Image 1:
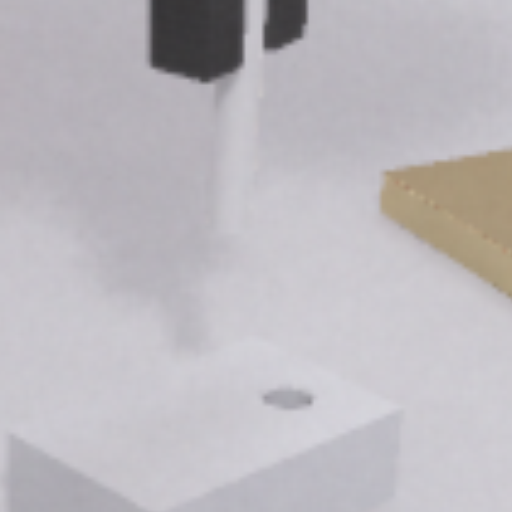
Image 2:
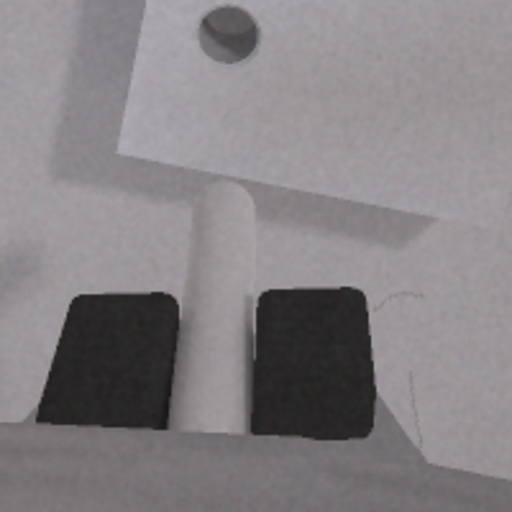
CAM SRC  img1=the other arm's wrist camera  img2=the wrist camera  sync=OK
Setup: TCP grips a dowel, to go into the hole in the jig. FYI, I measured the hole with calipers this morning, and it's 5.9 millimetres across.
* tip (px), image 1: (228, 225)
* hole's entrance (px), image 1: (288, 396)
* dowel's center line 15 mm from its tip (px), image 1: (235, 107)
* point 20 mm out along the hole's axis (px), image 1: (295, 244)
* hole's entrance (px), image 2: (227, 36)
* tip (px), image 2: (223, 209)
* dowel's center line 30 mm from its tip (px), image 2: (212, 386)
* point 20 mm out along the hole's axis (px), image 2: (217, 110)
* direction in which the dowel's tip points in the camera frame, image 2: [-0.02, -0.24, 0.97]
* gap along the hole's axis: 20.0 mm
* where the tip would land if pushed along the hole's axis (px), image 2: (232, 124)
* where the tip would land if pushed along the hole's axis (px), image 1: (223, 375)
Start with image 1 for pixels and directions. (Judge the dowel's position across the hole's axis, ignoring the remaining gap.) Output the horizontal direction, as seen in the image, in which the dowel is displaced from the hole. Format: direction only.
left
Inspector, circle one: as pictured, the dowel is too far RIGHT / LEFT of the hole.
Left
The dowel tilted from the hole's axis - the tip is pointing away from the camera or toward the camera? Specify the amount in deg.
away, 2°
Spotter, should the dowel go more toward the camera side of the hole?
Yes
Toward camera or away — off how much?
4.7 mm away from the camera.
